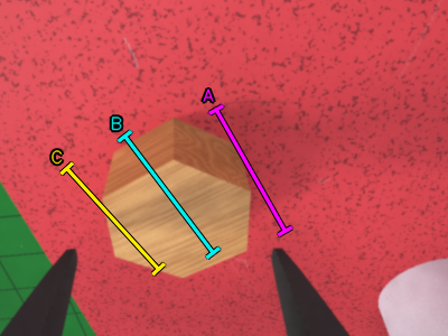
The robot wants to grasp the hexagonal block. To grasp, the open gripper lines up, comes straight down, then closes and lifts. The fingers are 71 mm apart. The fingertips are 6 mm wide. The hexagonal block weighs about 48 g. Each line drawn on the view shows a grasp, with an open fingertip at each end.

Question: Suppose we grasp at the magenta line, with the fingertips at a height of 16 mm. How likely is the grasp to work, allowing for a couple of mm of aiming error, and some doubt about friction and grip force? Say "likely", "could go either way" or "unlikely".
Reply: unlikely
